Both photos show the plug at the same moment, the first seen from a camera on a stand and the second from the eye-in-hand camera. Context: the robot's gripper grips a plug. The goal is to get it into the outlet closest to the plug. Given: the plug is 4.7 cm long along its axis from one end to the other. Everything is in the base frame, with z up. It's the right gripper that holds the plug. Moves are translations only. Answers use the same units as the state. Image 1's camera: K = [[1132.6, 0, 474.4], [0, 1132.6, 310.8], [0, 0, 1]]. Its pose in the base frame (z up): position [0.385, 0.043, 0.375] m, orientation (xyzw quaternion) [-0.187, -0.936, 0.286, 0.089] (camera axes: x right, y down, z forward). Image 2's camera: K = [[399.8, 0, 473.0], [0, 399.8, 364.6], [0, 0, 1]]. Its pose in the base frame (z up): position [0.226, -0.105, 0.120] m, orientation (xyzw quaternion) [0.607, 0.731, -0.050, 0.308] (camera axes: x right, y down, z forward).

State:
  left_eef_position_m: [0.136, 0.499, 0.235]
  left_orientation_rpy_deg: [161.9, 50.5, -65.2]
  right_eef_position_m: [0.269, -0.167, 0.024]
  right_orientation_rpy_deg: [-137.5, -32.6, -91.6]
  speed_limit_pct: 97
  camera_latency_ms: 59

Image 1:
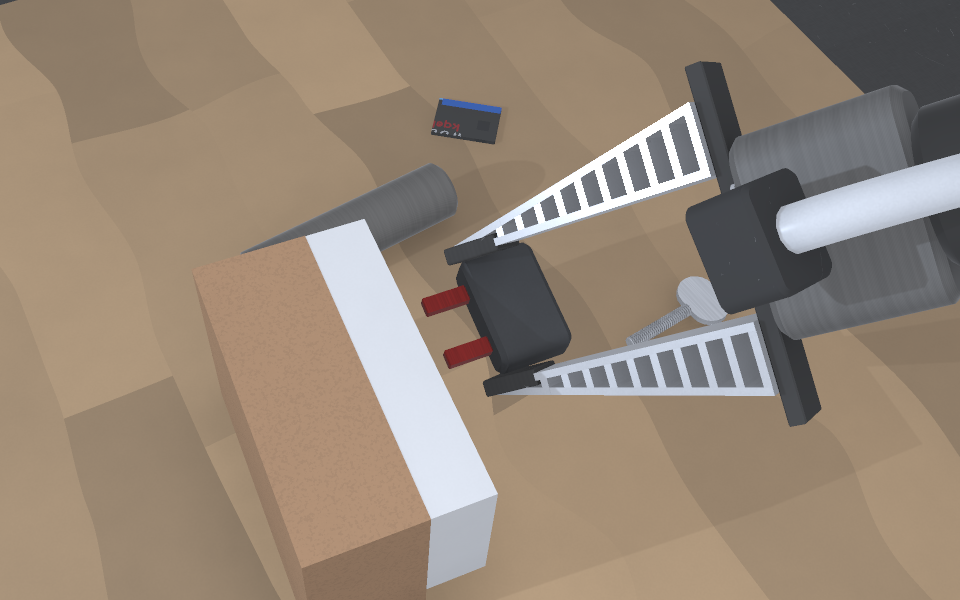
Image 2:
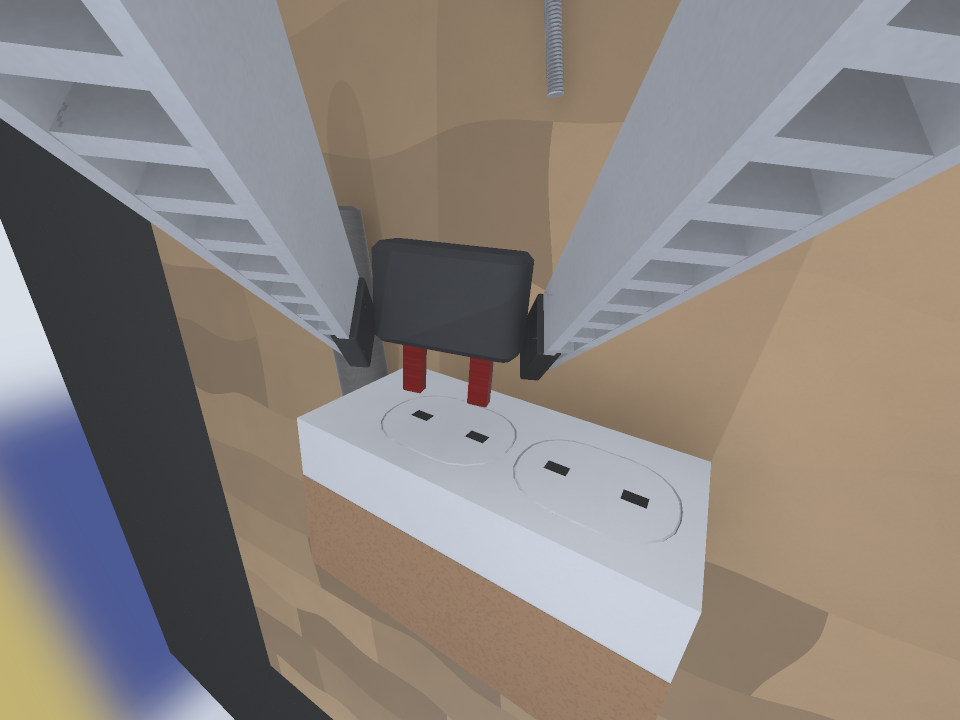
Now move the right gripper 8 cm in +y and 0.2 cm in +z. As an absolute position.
[0.269, -0.087, 0.026]
